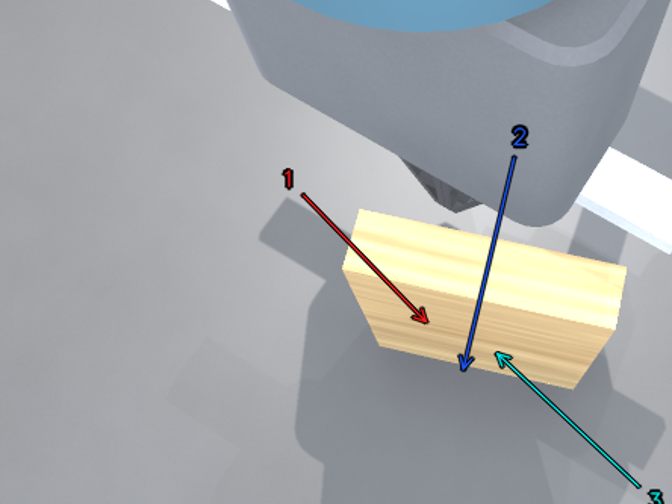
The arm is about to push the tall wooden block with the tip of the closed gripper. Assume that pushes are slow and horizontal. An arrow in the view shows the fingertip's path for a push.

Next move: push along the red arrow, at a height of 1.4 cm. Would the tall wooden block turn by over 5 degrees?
Yes.
